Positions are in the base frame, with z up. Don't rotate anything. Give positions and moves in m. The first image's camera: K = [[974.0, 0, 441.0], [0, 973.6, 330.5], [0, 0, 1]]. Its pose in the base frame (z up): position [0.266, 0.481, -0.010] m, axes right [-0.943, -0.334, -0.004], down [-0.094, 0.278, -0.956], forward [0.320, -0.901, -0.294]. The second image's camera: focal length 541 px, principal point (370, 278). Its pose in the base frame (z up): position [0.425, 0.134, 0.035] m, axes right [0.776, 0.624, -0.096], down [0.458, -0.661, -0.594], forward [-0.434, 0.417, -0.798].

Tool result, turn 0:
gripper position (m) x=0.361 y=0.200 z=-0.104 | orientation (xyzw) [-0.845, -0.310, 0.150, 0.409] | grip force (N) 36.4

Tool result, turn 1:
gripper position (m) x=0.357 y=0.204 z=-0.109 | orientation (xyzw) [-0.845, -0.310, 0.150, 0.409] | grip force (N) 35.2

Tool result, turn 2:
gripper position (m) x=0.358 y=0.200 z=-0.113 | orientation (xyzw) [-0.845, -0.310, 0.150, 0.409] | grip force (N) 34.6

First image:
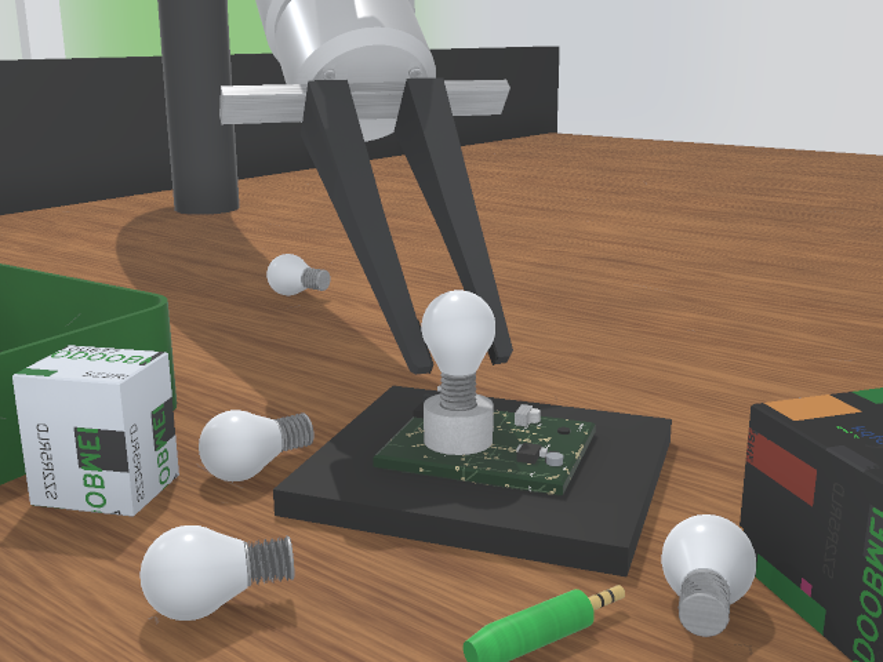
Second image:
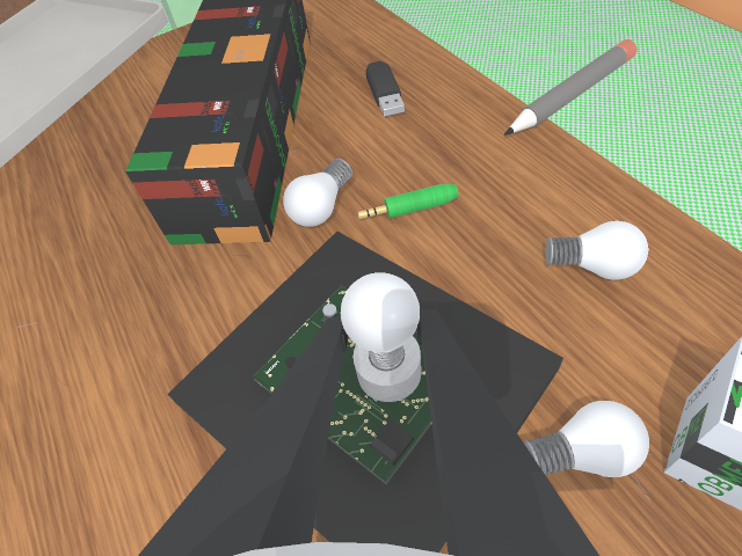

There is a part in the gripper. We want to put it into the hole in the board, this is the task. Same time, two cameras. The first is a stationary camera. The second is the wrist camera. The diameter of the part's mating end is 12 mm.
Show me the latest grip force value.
34.6 N
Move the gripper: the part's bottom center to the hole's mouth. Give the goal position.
x=0.358 y=0.200 z=-0.113
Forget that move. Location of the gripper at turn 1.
x=0.357 y=0.204 z=-0.109
